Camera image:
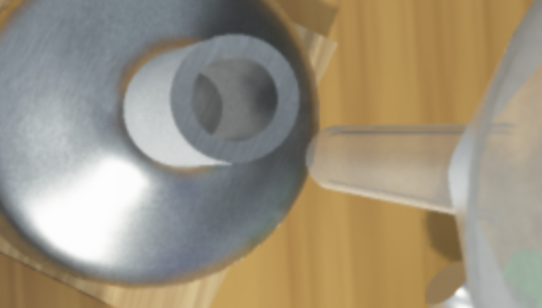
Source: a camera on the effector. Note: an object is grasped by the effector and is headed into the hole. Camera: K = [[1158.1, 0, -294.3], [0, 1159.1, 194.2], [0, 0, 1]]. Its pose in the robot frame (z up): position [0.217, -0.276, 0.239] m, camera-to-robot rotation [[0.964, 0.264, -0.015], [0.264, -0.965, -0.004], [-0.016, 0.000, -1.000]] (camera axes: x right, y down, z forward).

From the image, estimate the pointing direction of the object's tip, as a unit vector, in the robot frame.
[-0.09, 0.07, -0.99]

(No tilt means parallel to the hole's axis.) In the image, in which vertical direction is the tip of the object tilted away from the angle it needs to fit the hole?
Up

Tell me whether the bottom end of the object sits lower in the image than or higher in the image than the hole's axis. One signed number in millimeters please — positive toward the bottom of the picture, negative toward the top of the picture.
9.9

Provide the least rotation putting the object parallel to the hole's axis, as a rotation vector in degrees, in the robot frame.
[-4, -5, 0]

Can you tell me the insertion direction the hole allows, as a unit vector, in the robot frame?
[0.00, 0.00, -1.00]

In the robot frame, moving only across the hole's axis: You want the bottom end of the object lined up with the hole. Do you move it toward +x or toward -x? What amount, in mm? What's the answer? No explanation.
-x, 3.4 mm

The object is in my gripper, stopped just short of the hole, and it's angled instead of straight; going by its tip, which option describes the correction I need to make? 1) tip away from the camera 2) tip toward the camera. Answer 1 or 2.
1

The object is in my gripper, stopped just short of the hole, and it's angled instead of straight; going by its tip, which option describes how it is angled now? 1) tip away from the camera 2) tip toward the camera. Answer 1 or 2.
2

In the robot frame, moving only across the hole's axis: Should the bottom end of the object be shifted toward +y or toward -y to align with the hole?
+y
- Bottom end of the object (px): (336, 157)
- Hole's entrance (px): (234, 98)
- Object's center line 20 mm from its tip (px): (443, 167)
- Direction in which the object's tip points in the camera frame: [-0.06, -0.09, 0.99]
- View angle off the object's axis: 32°
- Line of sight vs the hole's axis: 24°
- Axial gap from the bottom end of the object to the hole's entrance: 28.2 mm
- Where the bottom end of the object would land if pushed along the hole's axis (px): (239, 163)
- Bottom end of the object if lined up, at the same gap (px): (330, 80)
